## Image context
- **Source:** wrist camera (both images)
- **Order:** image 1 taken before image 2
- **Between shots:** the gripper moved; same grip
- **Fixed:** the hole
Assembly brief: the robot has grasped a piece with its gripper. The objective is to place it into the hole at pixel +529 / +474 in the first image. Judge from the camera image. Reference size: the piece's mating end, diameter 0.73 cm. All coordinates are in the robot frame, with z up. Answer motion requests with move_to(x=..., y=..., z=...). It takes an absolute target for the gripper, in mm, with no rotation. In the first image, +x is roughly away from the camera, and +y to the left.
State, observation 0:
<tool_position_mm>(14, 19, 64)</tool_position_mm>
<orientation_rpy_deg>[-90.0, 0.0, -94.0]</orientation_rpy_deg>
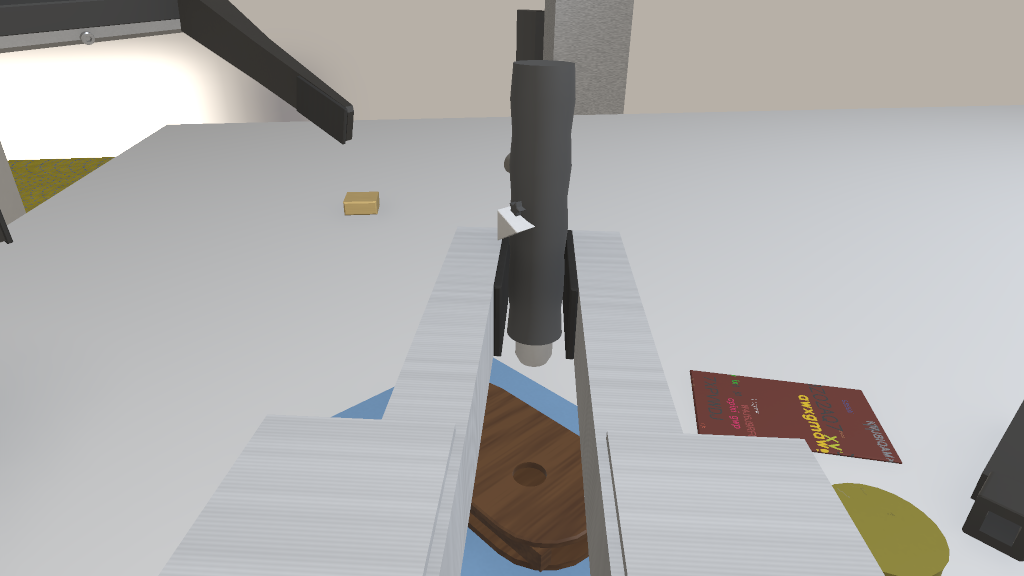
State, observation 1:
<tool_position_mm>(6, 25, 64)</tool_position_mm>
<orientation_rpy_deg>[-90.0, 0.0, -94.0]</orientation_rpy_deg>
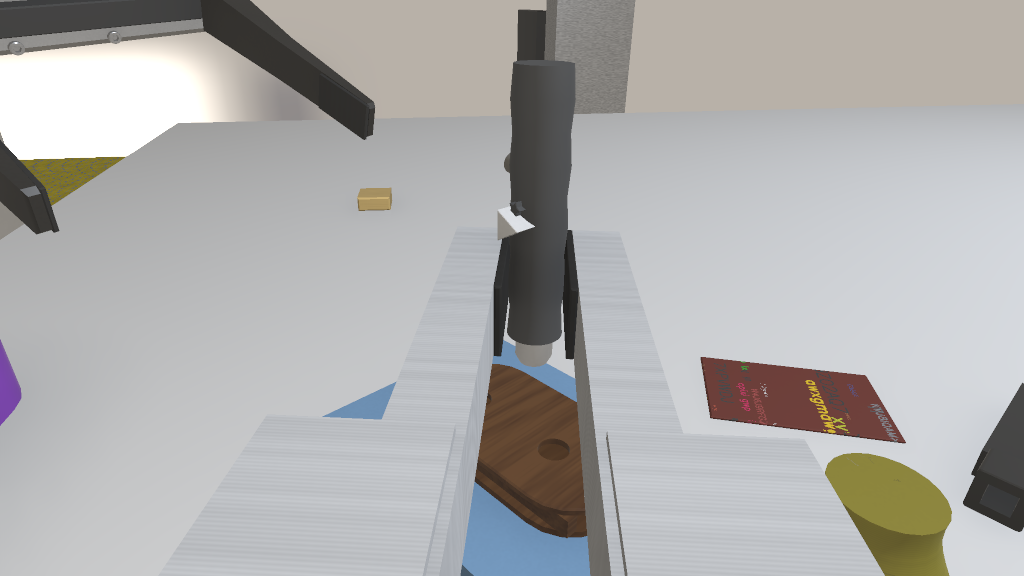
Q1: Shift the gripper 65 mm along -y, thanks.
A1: move_to(x=6, y=-40, z=64)
